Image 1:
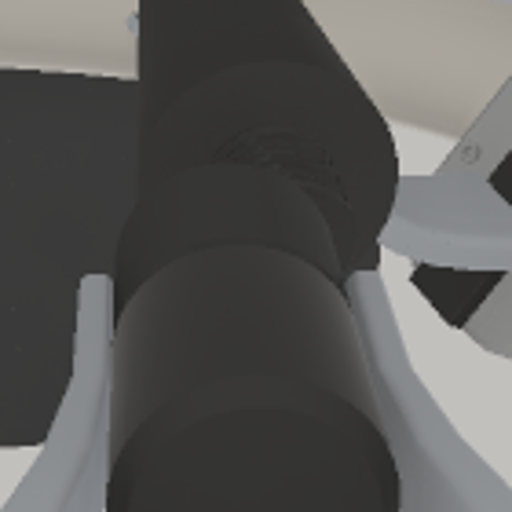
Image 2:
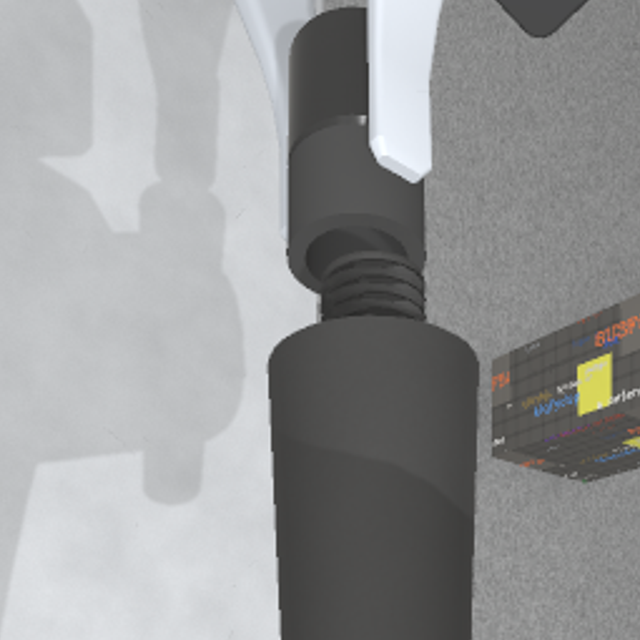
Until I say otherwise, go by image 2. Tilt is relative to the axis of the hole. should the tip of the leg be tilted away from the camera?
yes
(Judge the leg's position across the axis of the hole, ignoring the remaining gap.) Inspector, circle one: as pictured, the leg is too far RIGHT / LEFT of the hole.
Right
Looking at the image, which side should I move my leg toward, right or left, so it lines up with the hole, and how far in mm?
Left, 2.5 mm
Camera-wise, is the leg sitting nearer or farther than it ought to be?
nearer
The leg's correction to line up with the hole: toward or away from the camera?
Away
